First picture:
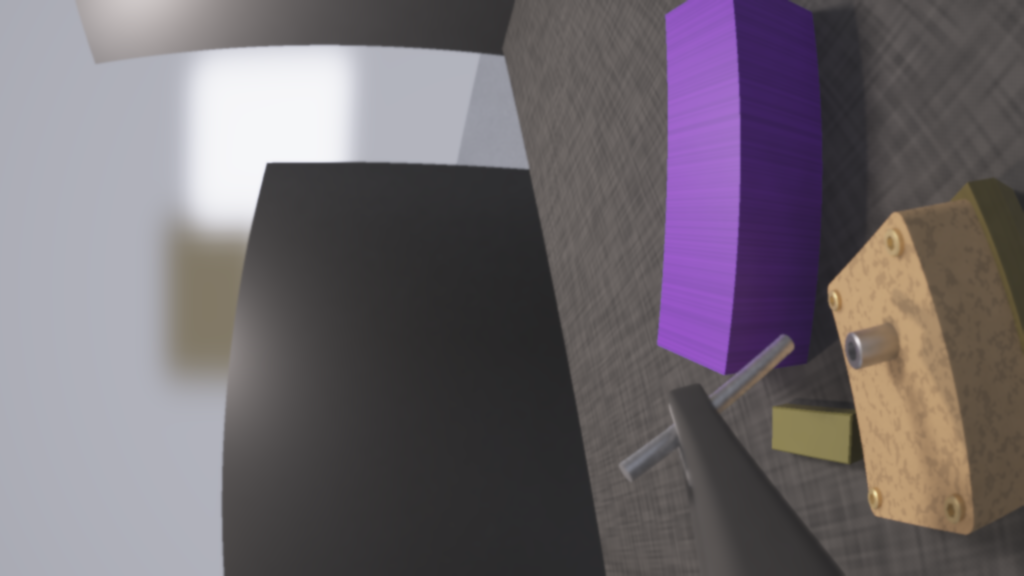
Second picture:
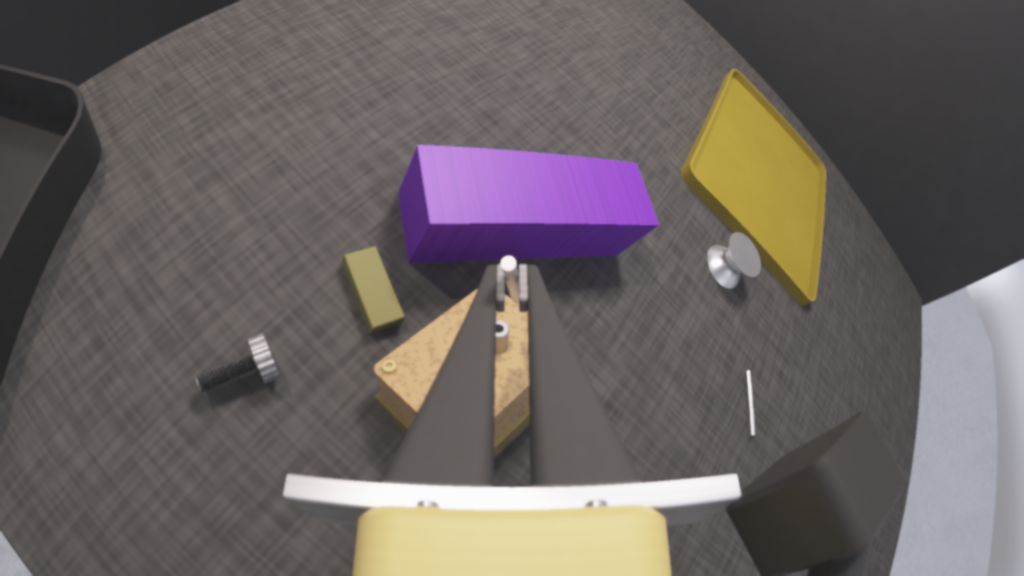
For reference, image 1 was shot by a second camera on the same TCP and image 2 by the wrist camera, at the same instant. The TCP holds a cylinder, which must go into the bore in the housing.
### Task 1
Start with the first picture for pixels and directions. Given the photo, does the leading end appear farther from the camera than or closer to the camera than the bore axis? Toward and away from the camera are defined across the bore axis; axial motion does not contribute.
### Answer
Closer

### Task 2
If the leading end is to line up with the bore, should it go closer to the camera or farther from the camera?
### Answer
Farther

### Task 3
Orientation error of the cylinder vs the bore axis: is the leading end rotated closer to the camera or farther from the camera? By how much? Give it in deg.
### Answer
20.7° farther

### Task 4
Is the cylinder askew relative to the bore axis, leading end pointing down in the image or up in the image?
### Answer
Up

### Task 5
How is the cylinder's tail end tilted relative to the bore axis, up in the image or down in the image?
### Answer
Down

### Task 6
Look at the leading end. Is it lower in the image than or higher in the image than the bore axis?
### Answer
Higher

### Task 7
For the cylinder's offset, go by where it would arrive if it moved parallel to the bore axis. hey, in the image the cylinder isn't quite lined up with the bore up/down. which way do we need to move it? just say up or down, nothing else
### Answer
down
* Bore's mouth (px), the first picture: (852, 351)
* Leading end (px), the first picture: (786, 342)
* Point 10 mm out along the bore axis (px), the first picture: (814, 361)
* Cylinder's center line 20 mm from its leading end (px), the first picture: (723, 398)
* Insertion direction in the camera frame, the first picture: [0.96, -0.19, -0.22]
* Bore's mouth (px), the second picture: (498, 328)
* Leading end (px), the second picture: (517, 298)
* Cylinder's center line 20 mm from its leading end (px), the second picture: (513, 284)
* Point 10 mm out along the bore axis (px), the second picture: (498, 311)
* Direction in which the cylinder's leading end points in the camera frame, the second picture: [0.06, 0.24, 0.97]
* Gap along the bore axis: 17.0 mm
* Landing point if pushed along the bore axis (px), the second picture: (514, 327)
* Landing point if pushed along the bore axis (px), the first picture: (854, 326)
